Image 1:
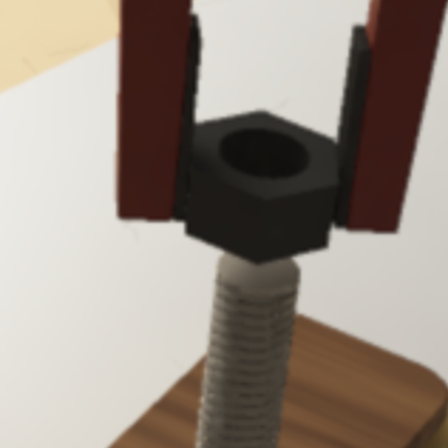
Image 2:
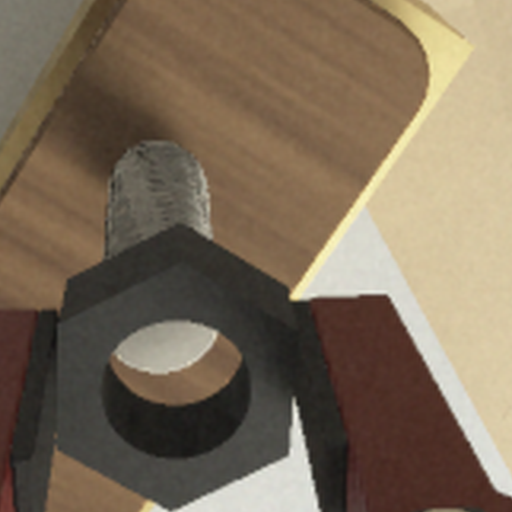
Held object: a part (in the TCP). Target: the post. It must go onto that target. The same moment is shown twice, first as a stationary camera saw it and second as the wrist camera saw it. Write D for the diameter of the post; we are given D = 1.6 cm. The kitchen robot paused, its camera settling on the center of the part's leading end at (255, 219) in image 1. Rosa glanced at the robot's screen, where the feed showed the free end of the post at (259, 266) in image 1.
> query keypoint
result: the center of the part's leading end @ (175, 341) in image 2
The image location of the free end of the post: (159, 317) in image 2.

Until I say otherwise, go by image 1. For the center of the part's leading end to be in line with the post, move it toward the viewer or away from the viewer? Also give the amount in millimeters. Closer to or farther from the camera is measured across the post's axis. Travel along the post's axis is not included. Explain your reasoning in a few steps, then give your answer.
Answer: Image 1: leading end at (255, 219), post at (259, 266)
Image 2: leading end at (175, 341), post at (159, 317)
Let g be the gap along the axis, d the offset away from image 1's camera, and s the offset to the right in image 1
s ≈ -1.7 mm
In image 1 it looks 8.0 mm out along the axis: 0.83 g + 0.55 d = 8.0
In image 2 it looks 2.8 mm out along the axis: 0.38 g + 0.92 d - 0.12 s = 2.8
Solving: g = 10.7 mm, d = -1.6 mm
Answer: away, 1.6 mm
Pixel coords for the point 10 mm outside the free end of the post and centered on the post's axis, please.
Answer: (264, 219)
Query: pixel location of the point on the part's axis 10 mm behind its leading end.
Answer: (261, 171)
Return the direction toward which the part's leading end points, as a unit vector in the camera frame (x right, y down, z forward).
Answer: [-0.16, 0.73, 0.67]
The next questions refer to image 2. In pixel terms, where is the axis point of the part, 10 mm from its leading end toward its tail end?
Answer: (176, 377)
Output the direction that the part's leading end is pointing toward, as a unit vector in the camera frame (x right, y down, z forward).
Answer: [-0.06, -0.33, 0.94]
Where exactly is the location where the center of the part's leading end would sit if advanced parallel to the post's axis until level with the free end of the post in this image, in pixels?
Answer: (174, 306)
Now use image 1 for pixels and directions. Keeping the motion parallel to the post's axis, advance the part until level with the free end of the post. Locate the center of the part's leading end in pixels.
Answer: (249, 270)
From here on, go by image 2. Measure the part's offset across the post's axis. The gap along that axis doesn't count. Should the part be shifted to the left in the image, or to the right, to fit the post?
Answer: It should be shifted to the left.
